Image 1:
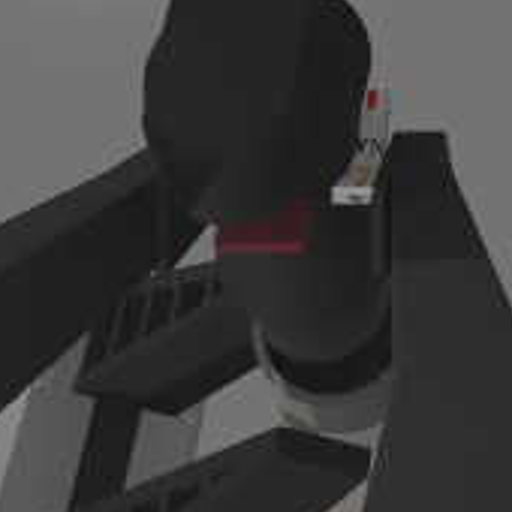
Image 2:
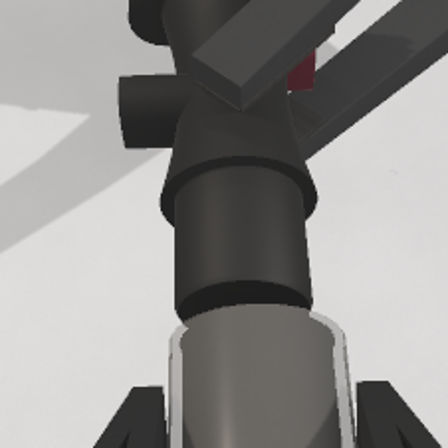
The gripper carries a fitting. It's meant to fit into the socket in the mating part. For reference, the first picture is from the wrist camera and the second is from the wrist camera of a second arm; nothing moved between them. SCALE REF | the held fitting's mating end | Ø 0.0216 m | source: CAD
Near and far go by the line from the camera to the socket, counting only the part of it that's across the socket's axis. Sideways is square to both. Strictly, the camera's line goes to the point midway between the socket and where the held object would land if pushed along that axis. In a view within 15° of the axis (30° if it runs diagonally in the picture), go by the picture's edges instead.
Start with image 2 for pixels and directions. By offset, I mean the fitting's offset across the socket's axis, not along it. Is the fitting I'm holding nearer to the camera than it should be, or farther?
It's nearer than it should be.
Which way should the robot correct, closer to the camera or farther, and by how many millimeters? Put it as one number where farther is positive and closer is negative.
+1.8 mm
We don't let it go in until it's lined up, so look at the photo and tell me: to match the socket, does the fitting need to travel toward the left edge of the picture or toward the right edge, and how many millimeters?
Toward the right edge, 1.8 mm
